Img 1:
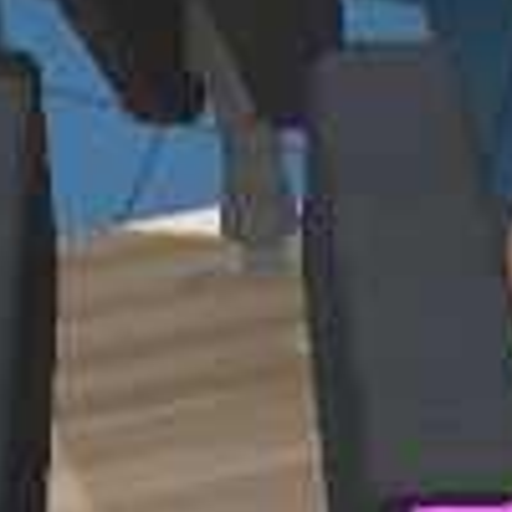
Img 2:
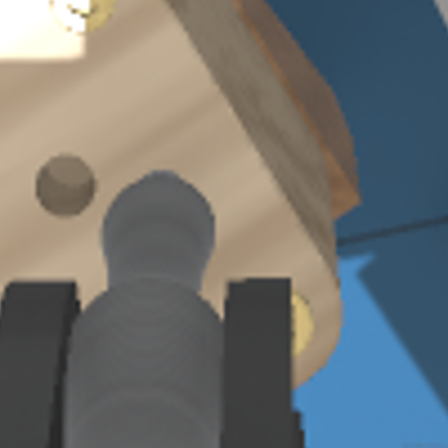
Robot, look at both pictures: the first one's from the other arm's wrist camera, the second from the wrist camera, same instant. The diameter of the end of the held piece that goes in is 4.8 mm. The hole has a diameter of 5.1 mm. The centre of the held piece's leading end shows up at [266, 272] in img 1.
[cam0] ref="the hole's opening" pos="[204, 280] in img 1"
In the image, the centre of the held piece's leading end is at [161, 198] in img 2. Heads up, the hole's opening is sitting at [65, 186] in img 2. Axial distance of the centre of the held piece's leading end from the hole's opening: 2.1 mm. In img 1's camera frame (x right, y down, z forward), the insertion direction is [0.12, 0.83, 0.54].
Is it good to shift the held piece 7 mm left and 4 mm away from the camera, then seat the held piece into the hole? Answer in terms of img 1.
Yes. It's already straight, so go ahead.
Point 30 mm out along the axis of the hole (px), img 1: [167, 38]
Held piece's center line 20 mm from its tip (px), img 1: [247, 112]
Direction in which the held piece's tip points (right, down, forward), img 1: [0.10, 0.82, 0.56]
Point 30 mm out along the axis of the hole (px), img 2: [17, 375]
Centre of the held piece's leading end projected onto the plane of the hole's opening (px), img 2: [162, 188]
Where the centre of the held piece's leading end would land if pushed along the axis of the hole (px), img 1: [268, 288]
